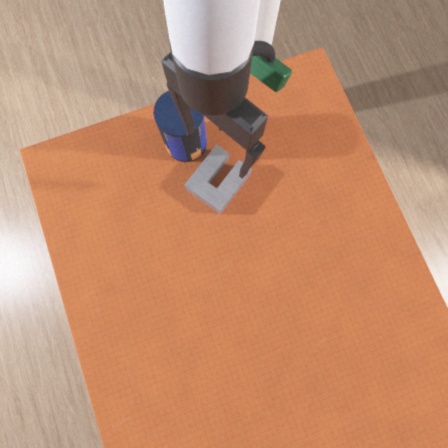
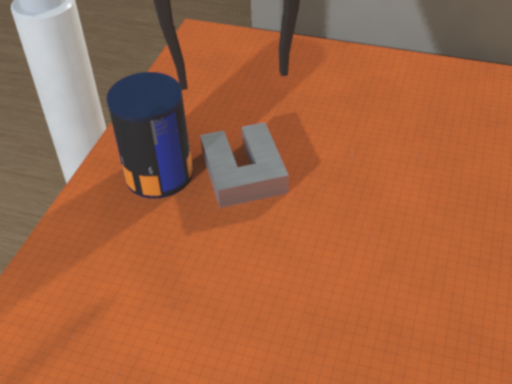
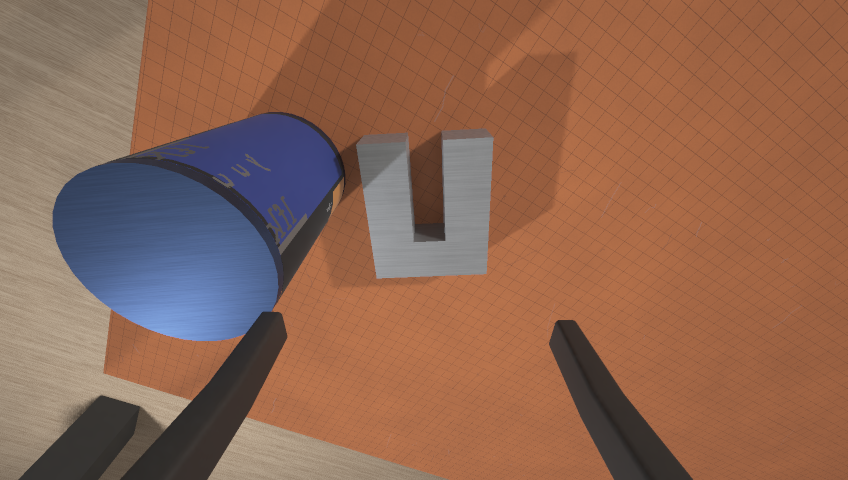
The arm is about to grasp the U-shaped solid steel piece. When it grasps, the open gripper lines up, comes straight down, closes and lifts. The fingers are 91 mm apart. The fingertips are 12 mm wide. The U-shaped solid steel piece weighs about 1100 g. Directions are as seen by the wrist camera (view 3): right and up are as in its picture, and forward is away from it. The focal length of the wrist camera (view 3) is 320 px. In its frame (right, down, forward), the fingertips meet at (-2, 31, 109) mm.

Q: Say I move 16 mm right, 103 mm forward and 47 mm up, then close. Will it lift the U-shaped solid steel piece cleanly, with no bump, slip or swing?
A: No

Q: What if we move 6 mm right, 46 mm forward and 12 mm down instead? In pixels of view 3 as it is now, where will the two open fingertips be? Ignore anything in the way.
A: (337, 325) and (525, 330)

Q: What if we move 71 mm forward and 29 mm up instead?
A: (339, 240) and (501, 245)
